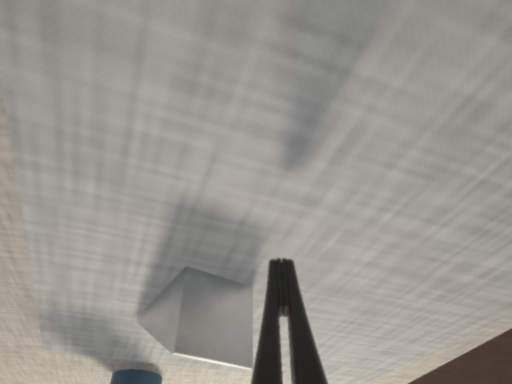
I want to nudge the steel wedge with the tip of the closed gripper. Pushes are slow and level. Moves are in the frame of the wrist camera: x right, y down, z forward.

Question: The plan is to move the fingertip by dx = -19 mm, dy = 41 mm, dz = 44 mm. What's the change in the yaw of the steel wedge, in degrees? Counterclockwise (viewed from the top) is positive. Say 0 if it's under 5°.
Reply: -15

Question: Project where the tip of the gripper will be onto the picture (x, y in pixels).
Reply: (235, 331)

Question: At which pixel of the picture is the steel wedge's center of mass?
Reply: (196, 320)

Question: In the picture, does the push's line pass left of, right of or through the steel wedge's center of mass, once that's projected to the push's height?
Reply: Right of it
